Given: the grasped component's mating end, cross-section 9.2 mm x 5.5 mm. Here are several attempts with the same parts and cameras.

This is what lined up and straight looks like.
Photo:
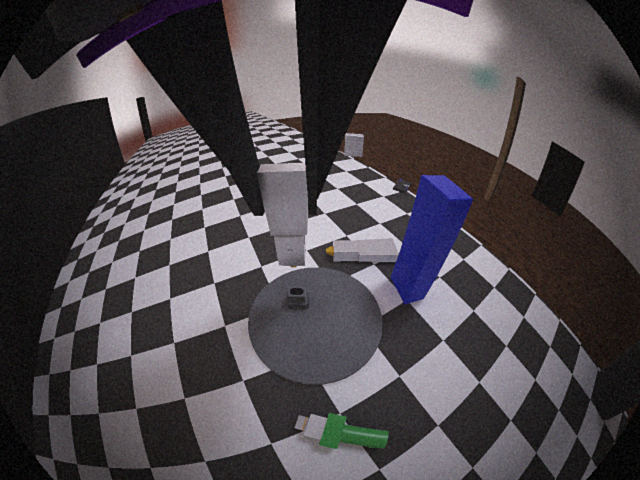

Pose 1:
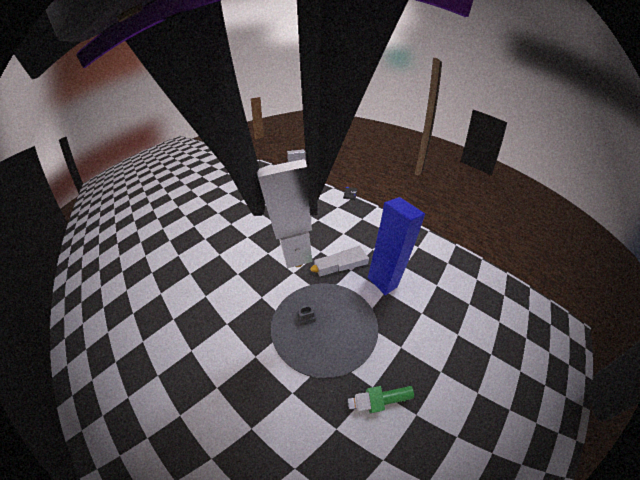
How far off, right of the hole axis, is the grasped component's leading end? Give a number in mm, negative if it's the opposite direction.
-2
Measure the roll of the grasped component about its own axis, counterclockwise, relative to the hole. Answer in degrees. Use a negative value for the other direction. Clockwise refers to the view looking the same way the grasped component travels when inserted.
-2
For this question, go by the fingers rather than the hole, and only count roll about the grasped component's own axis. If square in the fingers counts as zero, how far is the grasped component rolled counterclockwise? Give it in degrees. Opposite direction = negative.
18
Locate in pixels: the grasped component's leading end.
[298, 266]
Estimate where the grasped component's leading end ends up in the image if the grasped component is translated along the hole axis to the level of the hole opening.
[304, 318]
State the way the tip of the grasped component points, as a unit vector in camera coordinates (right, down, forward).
[0.06, 0.75, 0.66]
